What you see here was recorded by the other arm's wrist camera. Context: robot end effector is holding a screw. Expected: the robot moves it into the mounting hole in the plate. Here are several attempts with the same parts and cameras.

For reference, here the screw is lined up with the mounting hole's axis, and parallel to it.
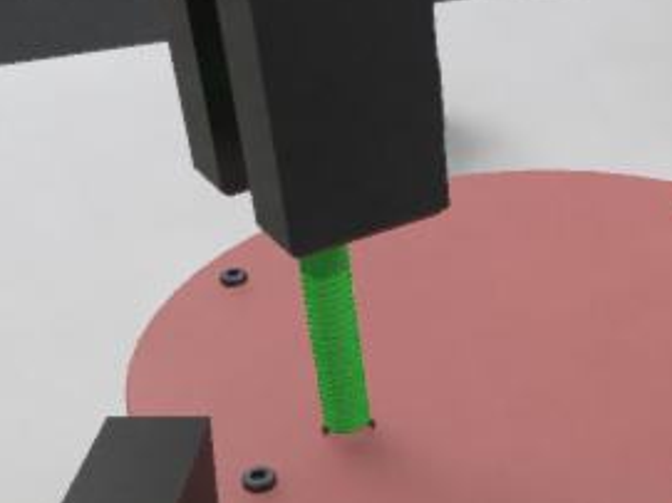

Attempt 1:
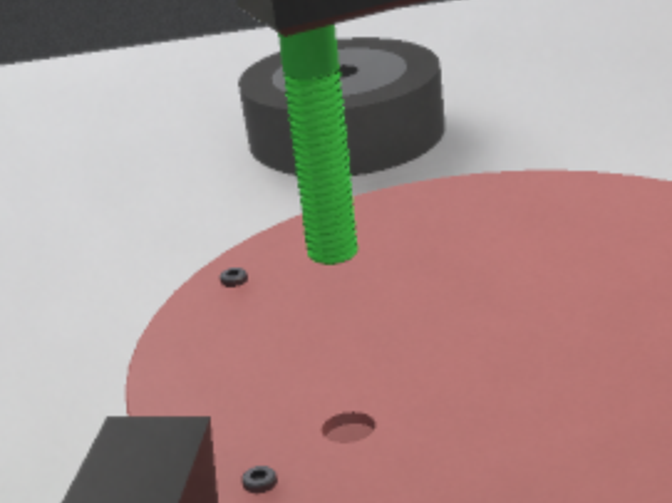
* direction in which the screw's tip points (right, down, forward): [0.04, 0.76, 0.65]
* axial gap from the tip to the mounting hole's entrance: 24 mm

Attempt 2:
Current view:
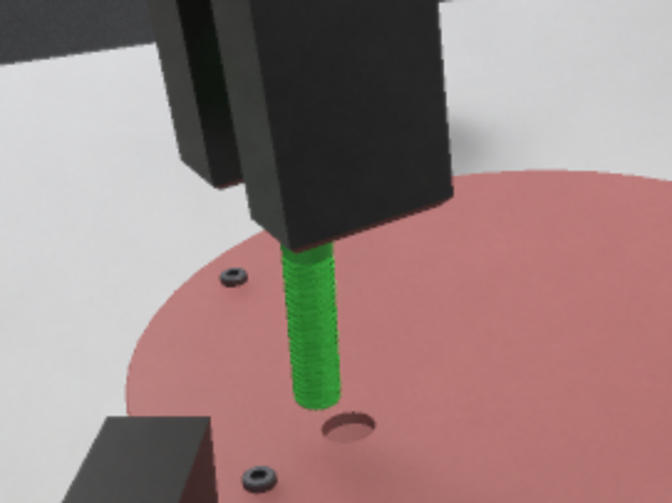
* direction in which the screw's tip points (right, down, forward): [-0.02, 0.70, 0.71]
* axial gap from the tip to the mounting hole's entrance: 5 mm

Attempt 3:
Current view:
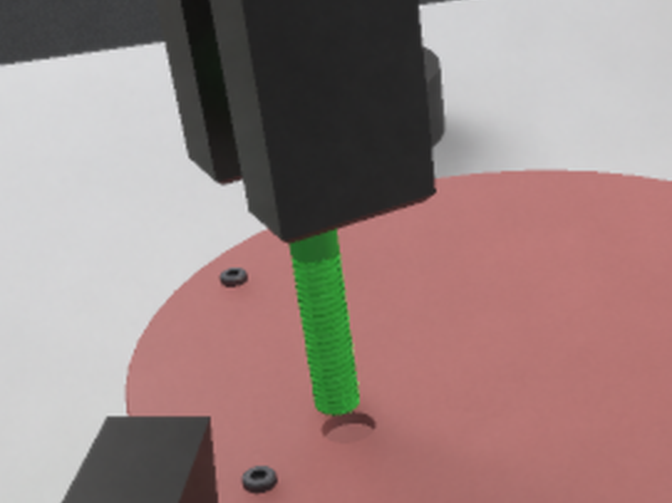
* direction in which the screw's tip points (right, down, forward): [0.07, 0.79, 0.60]
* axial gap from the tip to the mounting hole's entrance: 0 mm

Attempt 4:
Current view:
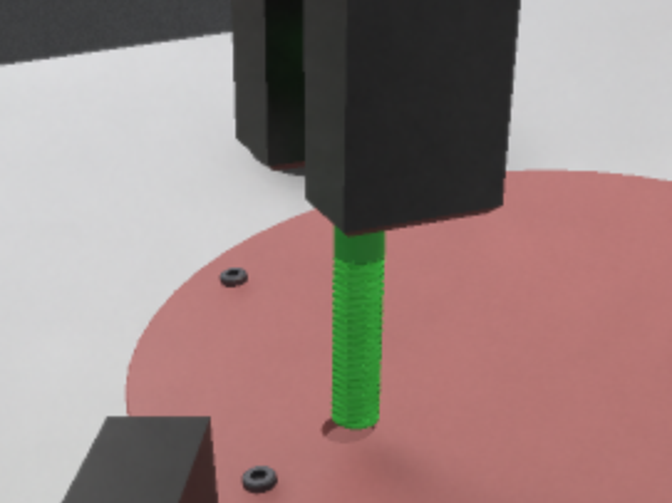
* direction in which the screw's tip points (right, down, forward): [-0.06, 0.83, 0.56]
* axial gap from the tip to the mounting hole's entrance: 3 mm
